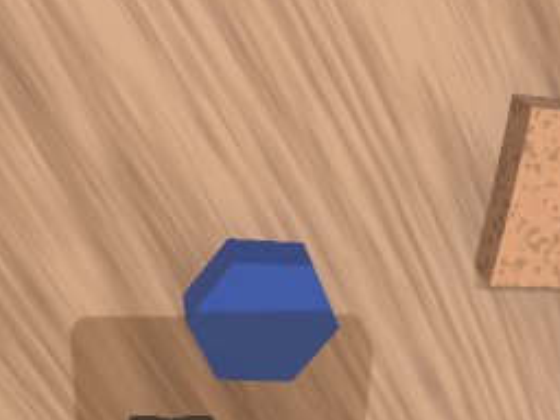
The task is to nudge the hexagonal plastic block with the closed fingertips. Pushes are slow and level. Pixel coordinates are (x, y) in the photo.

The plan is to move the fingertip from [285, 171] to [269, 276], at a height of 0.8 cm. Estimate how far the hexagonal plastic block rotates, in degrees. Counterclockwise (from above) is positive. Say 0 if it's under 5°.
0
